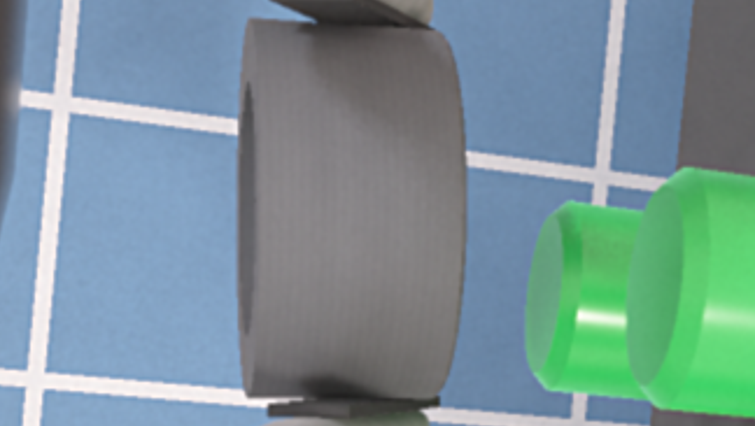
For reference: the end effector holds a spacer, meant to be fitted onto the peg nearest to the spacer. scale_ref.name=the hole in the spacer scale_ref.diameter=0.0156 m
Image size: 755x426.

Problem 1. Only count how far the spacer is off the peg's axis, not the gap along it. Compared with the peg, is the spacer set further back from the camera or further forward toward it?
Further forward
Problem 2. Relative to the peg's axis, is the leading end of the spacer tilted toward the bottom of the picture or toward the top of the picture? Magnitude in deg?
5° up
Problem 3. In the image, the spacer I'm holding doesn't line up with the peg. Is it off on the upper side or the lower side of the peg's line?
upper
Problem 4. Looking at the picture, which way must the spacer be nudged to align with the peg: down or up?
Down
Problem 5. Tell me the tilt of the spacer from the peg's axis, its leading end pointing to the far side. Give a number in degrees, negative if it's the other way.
1
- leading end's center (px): (435, 216)
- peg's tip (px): (543, 294)
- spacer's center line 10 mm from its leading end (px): (272, 210)
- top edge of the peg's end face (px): (552, 214)
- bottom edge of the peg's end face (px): (534, 372)
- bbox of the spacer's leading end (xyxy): [408, 31, 468, 397]
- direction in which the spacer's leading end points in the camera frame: [0.94, 0.00, 0.35]
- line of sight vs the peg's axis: 78°
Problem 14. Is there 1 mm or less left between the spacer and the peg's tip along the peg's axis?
no
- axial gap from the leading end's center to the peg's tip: 9.1 mm
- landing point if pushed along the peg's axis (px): (575, 234)
